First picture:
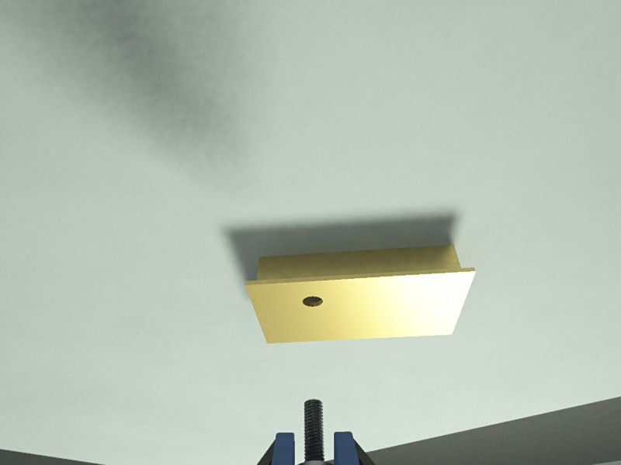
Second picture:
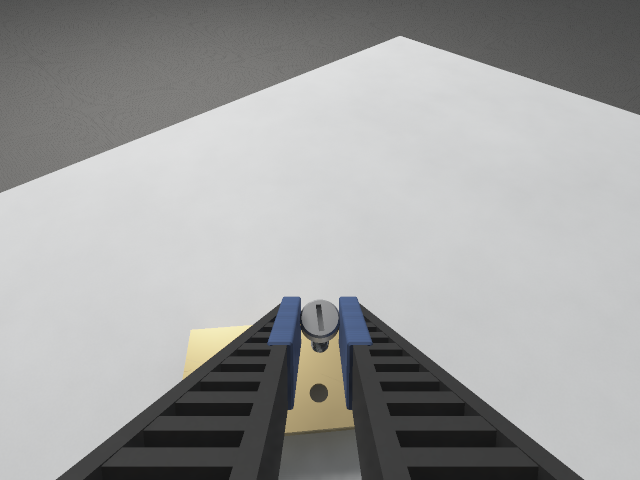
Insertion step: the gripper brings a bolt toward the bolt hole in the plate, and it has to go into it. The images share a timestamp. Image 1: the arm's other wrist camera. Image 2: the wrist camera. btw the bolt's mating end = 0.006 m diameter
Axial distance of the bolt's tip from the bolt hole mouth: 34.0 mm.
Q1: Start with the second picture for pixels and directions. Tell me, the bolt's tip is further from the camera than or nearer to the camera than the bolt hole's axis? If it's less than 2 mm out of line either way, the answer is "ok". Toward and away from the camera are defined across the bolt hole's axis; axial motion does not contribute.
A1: Further
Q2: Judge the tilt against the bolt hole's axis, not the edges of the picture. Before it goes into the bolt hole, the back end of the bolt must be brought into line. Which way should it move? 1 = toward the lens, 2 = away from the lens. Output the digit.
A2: 2
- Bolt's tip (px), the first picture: (313, 402)
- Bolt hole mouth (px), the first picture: (312, 301)
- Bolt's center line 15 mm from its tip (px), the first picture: (314, 453)
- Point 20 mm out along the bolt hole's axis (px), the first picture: (313, 354)
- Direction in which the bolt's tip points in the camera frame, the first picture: [-0.02, -0.67, 0.74]
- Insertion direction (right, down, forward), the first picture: [-0.01, -0.77, 0.64]
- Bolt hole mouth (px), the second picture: (318, 392)
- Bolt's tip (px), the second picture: (319, 344)
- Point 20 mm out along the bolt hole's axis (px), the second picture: (318, 373)
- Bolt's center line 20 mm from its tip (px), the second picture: (319, 321)
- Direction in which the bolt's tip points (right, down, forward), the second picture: [0.00, 0.56, 0.83]
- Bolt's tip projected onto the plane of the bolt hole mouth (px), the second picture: (319, 382)
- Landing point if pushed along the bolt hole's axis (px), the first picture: (311, 307)
